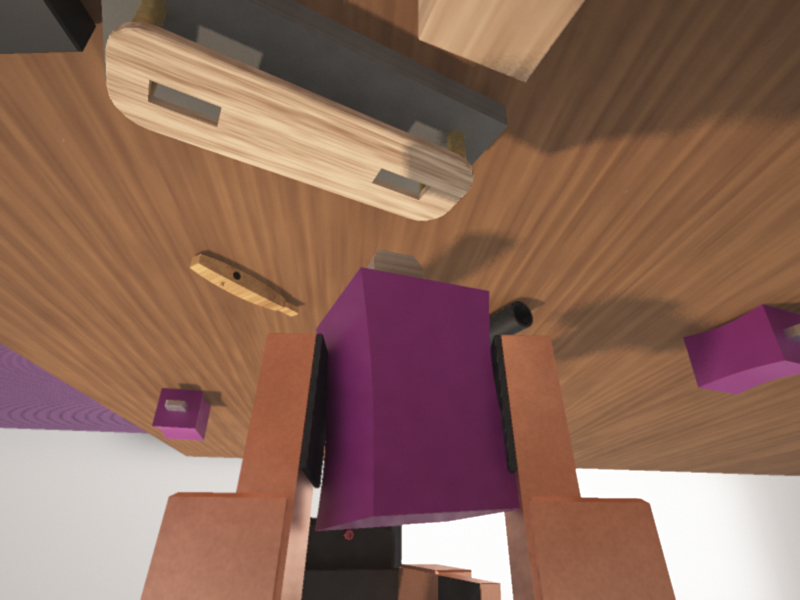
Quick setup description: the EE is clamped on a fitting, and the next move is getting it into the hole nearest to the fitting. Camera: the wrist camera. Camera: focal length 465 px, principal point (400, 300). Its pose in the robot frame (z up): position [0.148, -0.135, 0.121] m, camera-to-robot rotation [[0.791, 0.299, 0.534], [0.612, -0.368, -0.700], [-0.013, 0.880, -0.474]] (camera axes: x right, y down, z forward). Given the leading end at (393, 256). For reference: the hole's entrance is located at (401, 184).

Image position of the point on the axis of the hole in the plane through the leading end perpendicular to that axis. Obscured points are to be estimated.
(400, 252)
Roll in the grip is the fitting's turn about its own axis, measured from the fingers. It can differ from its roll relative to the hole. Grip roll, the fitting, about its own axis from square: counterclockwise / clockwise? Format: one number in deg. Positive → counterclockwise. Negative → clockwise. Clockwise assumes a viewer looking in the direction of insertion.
-26.4
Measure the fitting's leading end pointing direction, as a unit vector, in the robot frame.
[-0.07, -0.06, -1.00]
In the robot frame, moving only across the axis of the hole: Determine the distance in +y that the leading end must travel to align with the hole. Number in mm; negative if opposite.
2
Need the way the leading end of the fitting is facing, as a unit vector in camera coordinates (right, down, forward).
[-0.08, -0.88, 0.47]
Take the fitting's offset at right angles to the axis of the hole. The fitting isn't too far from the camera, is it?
Yes, it is.
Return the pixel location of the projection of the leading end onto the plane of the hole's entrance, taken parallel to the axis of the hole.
(395, 189)
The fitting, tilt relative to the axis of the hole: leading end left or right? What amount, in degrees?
5.4 degrees left
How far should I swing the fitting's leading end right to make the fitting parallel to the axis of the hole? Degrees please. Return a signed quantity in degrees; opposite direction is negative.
5.4
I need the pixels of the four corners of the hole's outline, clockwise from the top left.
(381, 168), (430, 186), (419, 200), (371, 182)
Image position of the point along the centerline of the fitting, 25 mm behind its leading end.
(401, 348)
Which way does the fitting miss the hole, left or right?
left
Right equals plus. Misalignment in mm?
-2 mm
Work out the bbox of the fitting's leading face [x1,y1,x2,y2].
[373, 249, 414, 263]
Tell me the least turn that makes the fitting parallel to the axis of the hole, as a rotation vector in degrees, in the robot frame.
[3, -4, 0]
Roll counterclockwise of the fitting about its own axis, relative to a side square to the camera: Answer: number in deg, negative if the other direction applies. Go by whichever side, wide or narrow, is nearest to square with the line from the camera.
-28.2
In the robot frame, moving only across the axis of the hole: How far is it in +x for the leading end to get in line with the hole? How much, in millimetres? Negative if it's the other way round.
0
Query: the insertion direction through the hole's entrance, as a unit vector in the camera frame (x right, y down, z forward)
[0.01, -0.88, 0.47]
